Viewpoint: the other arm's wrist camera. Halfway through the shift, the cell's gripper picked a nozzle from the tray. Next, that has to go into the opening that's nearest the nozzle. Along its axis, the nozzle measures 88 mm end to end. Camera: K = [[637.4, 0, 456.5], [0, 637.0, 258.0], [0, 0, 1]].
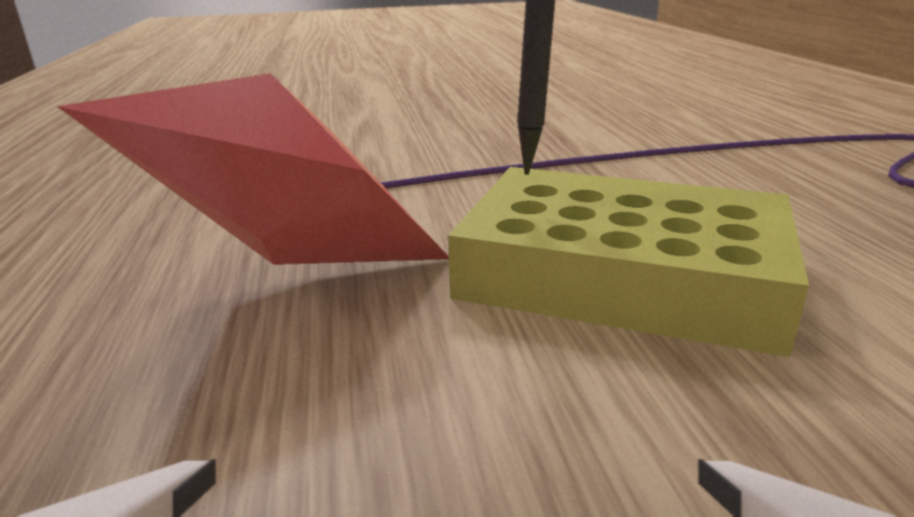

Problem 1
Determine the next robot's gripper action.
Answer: Tilt the nozzle's top 3 degrees to the left, pivoting on its tip. Then push it straight in.
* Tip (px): (526, 174)
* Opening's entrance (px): (528, 207)
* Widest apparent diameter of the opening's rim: 37 px
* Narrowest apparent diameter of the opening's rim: 14 px
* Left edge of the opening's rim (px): (510, 206)
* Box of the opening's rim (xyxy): [510, 200, 547, 214]
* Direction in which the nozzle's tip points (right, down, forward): [-0.03, 0.89, 0.46]
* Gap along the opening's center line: 11.3 mm
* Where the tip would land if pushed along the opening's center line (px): (525, 207)
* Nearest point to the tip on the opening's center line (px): (529, 174)
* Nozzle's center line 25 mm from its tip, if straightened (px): (528, 94)
